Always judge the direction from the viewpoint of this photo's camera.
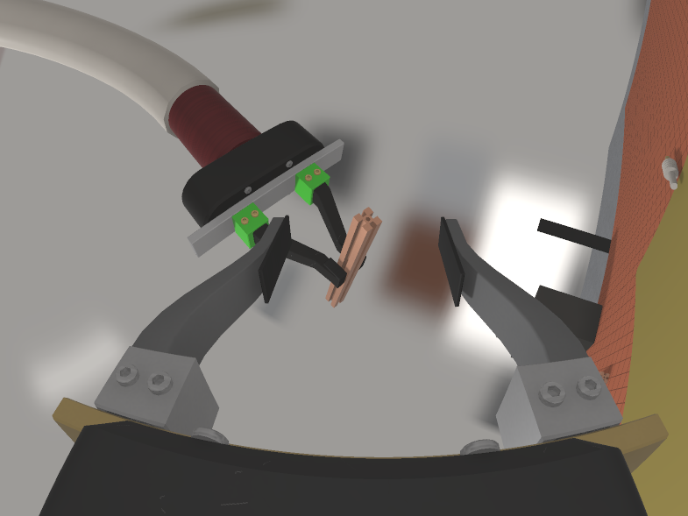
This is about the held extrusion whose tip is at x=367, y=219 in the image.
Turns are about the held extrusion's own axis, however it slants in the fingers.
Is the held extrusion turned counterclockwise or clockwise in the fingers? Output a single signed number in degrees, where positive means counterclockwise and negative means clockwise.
-4
